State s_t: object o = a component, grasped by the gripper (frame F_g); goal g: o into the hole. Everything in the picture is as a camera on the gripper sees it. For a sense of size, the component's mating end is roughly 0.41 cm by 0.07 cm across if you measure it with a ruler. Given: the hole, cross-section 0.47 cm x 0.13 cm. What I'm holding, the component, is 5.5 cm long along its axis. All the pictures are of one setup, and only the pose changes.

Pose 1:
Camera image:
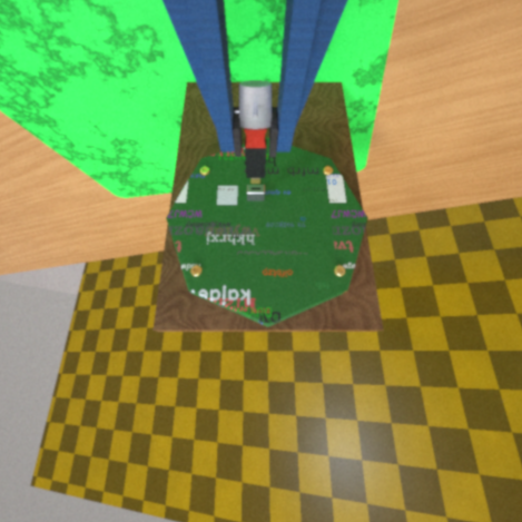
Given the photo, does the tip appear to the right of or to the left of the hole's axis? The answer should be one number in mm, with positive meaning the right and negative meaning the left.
0.0

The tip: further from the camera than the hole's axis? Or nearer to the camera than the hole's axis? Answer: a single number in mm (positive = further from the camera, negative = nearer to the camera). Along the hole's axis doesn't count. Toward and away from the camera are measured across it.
0.0
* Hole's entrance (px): (255, 188)

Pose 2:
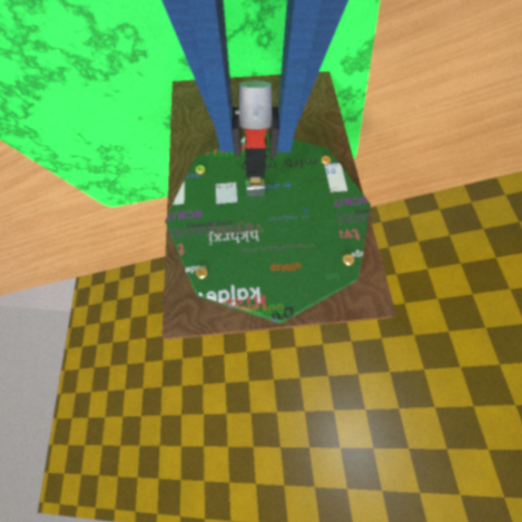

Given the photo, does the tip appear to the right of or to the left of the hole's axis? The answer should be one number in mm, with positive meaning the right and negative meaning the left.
0.1

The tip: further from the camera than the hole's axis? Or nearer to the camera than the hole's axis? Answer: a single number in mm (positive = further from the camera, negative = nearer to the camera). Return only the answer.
0.1
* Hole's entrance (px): (255, 183)

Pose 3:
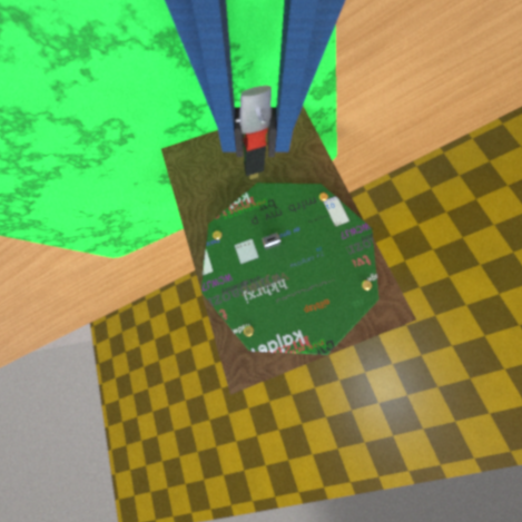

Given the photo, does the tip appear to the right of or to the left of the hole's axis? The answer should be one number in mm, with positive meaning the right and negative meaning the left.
-5.6

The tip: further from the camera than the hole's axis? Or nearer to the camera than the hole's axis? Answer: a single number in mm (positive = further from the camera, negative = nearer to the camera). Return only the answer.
22.1
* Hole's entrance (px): (271, 239)

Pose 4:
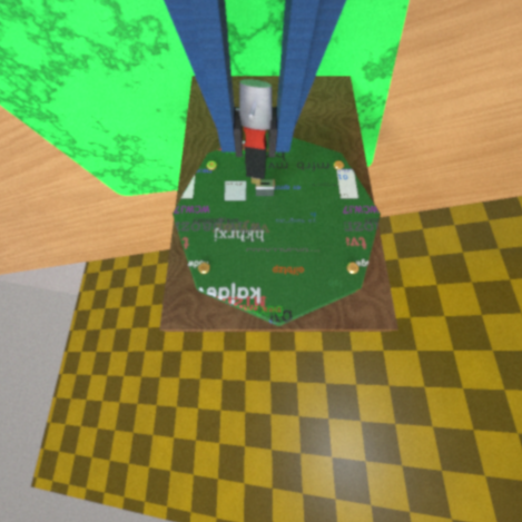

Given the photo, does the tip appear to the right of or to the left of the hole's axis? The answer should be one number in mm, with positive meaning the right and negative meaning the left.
-4.2
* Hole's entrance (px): (265, 183)

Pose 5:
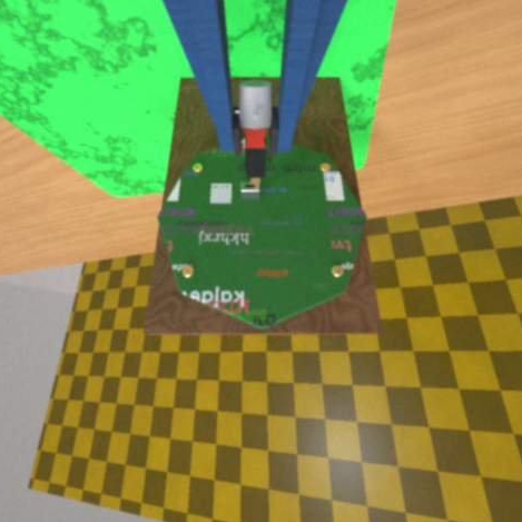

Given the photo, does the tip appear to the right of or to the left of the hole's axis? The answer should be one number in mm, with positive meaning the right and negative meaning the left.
2.5

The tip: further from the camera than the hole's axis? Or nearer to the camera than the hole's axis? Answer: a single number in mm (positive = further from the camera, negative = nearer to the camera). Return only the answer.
1.5
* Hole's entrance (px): (250, 186)

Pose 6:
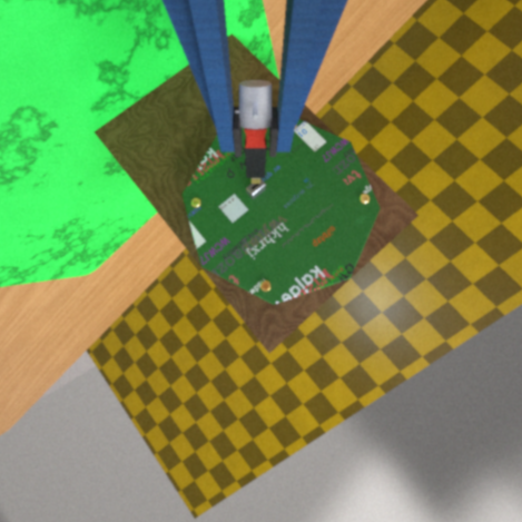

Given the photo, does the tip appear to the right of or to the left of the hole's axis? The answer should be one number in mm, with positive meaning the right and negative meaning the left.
0.2

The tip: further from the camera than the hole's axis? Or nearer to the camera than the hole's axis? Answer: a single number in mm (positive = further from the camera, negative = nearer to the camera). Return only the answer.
0.1
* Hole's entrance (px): (255, 185)
